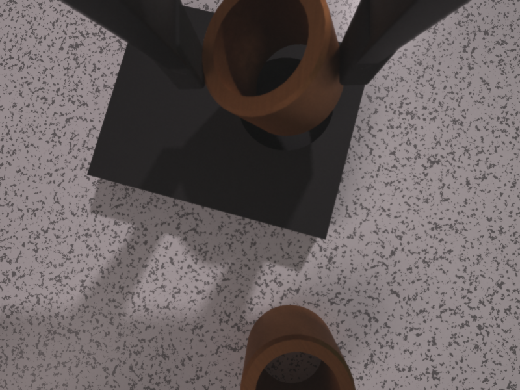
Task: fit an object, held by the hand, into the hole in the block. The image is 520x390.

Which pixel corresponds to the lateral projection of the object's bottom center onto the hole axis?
(287, 92)
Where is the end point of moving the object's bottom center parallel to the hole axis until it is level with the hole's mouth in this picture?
(288, 95)
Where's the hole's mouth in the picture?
(285, 103)
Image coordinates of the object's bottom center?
(290, 83)
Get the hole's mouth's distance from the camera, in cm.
11.0 cm
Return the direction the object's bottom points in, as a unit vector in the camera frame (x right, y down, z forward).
[0.42, -0.02, 0.91]
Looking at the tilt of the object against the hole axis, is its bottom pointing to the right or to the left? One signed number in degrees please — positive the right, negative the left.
21.5
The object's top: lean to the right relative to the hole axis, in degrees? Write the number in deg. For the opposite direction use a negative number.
-21.5
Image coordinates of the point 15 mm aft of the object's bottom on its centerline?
(275, 65)
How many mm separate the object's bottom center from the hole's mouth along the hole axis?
9.2 mm
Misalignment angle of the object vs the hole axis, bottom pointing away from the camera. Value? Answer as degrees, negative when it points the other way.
8.4
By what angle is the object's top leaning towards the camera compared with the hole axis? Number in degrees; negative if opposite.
8.4
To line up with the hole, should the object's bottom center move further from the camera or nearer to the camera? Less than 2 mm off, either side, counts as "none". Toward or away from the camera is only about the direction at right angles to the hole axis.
Nearer
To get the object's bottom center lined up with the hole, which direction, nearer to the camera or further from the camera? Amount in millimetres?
3.5 mm nearer
